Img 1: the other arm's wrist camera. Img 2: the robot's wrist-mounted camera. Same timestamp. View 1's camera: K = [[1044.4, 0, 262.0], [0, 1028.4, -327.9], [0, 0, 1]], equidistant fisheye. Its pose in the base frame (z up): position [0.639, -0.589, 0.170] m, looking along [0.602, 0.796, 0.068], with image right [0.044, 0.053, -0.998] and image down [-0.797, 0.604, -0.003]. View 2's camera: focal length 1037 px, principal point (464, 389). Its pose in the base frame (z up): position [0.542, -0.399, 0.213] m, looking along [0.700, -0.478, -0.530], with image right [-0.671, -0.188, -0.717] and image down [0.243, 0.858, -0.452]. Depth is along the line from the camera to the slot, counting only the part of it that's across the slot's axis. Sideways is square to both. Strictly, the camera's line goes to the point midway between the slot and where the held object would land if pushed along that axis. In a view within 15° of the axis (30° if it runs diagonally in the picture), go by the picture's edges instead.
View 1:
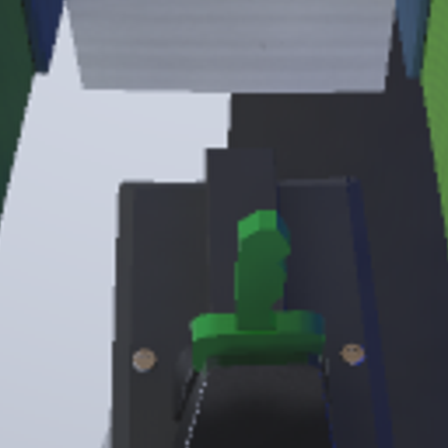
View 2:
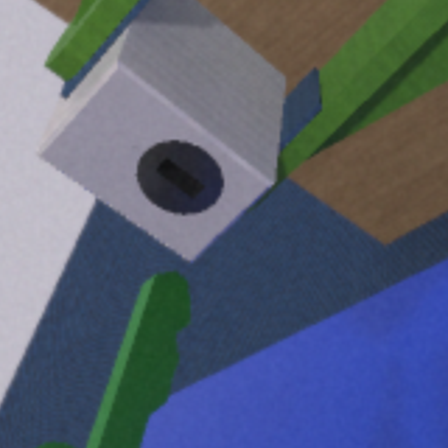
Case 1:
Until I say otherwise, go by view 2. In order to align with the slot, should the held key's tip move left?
yes
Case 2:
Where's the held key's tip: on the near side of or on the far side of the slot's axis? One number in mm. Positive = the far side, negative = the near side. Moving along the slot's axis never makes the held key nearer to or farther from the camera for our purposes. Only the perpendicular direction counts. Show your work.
View 2: leading end at (174, 280), slot at (180, 178)
View 1: leading end at (267, 219), slot at (266, 29)
Let g be the gap along the axis, d the offset away from view 2's camera, and s the offset to the right in view 2
s ≈ 2.2 mm
In view 2 it looks 12.3 mm out along the axis: 0.53 g + 0.85 d - 0.01 s = 12.3
In view 1 it looks 23.0 mm out along the axis: 0.66 g - 0.68 d + 0.33 s = 23.0
Solving: g = 29.6 mm, d = -4.0 mm
Final answer: -4.0
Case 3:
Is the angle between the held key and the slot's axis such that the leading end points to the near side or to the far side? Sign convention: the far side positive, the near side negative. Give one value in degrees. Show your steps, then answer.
Leading end at (174, 280)
20 mm back along its center line: (141, 390)
If it were straight, that would be at (151, 388)
The difference has a component of 4.2 px to the far side
At about 6.62 px/mm, that's 4.2 / 6.62 = 0.6 mm
Its rear end leans asin(0.6 / 20) = 2° that way, so its leading end points to the near side
Final answer: -2
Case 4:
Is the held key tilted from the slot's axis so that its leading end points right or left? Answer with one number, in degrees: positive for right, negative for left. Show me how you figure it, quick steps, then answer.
Leading end at (174, 280)
20 mm back along its center line: (141, 390)
If it were straight, that would be at (151, 388)
The difference has a component of 9.9 px left
At about 9.48 px/mm, that's 9.9 / 9.48 = 1.0 mm
Its rear end leans asin(1.0 / 20) = 3° that way, so its leading end points right
Final answer: +3
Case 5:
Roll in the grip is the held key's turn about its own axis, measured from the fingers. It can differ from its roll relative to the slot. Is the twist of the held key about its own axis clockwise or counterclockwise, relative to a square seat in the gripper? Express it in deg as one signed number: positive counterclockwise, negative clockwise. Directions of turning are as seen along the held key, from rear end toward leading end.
0
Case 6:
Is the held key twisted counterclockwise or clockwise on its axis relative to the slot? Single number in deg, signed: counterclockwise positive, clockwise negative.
-3
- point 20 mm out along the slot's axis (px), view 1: (266, 143)
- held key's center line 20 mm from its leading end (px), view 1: (262, 286)
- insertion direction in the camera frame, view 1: [0.00, -0.87, -0.49]
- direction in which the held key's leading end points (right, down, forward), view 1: [0.03, -0.85, -0.53]
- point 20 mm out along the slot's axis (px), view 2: (161, 257)
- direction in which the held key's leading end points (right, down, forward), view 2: [-0.02, -0.68, 0.73]
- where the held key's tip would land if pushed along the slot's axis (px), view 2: (200, 159)
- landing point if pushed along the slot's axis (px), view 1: (268, 64)
